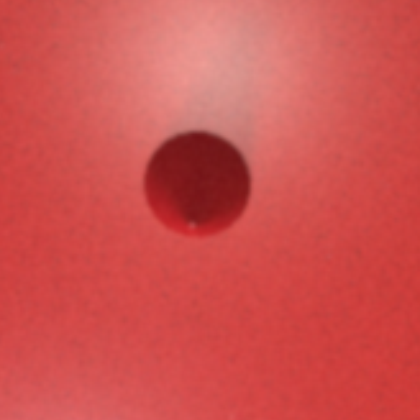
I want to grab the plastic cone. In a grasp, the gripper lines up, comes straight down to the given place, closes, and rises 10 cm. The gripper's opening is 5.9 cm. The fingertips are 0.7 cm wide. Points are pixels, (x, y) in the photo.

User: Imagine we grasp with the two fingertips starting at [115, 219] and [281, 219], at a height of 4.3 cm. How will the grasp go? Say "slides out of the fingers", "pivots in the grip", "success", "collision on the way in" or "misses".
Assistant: success
